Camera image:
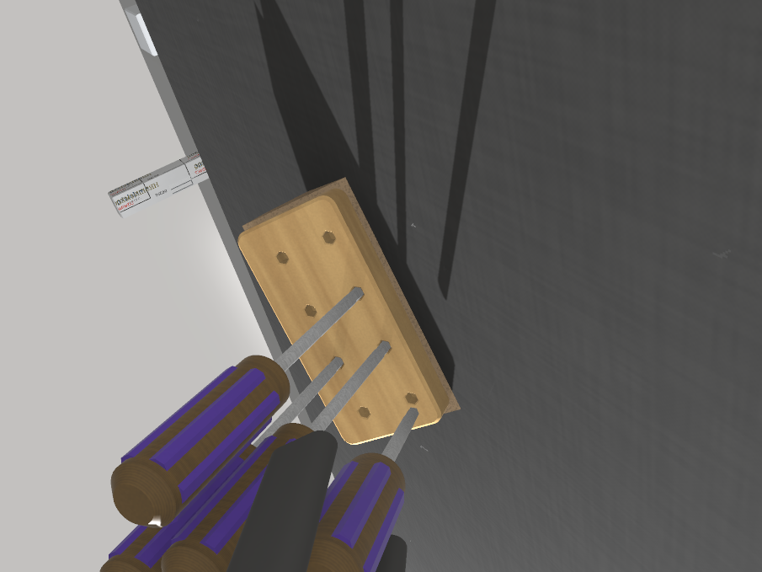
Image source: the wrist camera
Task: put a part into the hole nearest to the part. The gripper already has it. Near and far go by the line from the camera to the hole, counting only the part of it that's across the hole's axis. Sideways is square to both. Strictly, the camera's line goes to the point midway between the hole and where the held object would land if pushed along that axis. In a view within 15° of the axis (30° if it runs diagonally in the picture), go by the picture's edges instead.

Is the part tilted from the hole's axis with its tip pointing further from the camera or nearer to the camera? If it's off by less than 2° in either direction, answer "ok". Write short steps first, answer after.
Tip at (413, 412)
50 mm back along its center line: (385, 462)
If it were straight, that would be at (352, 507)
The difference has a component of 48.4 px nearer to the camera
At about 2.83 px/mm, that's 48.4 / 2.83 = 17.1 mm
Its tail end leans asin(17.1 / 50) = 20° that way, so its tip points further from the camera
=> further

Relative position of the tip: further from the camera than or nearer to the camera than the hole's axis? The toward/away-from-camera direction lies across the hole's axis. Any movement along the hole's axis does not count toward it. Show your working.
Tip at (413, 412), hole at (411, 399)
Gap along the axis ≈ 10.5 mm
Pushed straight in, it lands at (423, 396)
Its miss has a component of 8.7 px nearer to the camera
Scale that way ≈ 2.39 px/mm
Offset = 8.7 / 2.39 = 3.6 mm
=> nearer

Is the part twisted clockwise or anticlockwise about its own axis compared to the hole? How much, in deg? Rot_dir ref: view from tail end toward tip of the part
0°

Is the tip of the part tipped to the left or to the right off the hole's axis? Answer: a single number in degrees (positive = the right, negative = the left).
-1

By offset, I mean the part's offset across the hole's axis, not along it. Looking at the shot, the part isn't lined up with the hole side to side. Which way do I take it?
Left

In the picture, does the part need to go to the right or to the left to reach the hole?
It needs to go to the left.
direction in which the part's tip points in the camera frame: [0.15, -0.08, 0.99]
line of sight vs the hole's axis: 36°
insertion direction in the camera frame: [0.33, -0.36, 0.87]
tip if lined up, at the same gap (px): (400, 414)
